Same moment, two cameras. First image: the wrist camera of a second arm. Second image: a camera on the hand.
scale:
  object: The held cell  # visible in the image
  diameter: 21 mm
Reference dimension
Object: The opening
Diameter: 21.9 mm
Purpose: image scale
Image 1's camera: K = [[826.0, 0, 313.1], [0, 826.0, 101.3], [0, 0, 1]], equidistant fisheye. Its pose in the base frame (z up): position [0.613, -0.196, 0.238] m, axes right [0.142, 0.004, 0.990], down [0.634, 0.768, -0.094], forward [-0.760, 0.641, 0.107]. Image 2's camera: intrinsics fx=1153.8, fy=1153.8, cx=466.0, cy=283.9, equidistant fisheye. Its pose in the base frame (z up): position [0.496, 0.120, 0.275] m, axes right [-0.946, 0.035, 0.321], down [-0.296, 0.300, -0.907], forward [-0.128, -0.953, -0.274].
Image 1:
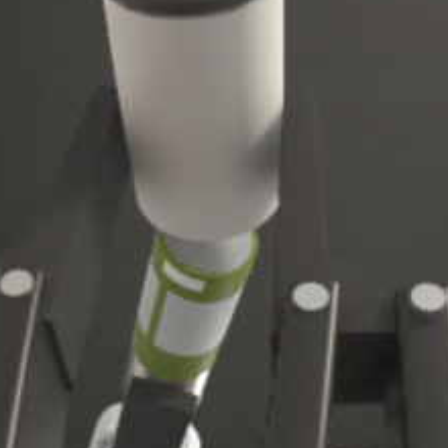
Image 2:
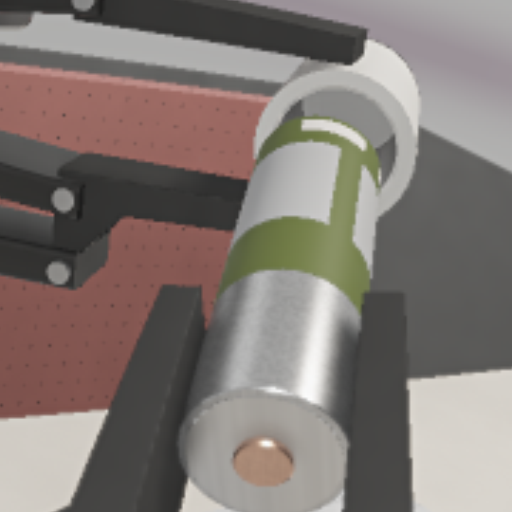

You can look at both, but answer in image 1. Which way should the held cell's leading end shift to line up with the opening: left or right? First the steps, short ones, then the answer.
Tip at x=208, y=235, opening at x=209, y=185
Gap along the axis ≈ 13.2 mm
Pushed straight in, it lands at x=203, y=190
Its miss has a component of 6.6 px left
Scale that way ≈ 5.13 px/mm
Offset = 6.6 / 5.13 = 1.3 mm
Answer: right
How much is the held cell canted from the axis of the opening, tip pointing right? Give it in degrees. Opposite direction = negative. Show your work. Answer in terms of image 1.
Tip at x=208, y=235
50 mm back along its center line: x=171, y=353
If it were straight, that would be at x=223, y=365
The difference has a component of 49.9 px left
At about 3.97 px/mm, that's 49.9 / 3.97 = 12.6 mm
Its tail end leans asin(12.6 / 50) = 15° that way, so its tip points right
Answer: 15
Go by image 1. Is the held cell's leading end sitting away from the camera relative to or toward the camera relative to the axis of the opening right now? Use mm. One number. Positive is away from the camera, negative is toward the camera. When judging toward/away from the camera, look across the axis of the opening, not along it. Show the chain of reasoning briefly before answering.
Image 1: tip at x=208, y=235, opening at x=209, y=185
Image 2: tip at x=318, y=171, opening at x=334, y=150
Let g be the gap along the axis, d the offset away from image 1's camera, and s the offset to the right in image 1
s ≈ -1.3 mm
In image 1 it looks 10.3 mm out along the axis: 0.7 g - 0.71 d = 10.3
In image 2 it looks -1.3 mm across the axis (right is positive): 1.0 d - 0.05 s = -1.3
Solving: g = 13.3 mm, d = -1.4 mm
Answer: -1.4
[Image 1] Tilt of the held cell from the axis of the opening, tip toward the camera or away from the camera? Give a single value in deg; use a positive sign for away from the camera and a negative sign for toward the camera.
-5
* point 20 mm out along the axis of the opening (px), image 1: x=216, y=251
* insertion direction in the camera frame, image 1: [0.02, -0.77, -0.64]
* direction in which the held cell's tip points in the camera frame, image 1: [0.28, -0.71, -0.64]
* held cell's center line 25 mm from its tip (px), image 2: x=302, y=251
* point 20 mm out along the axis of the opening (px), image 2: x=324, y=176
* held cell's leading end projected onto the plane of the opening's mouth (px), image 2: x=325, y=154
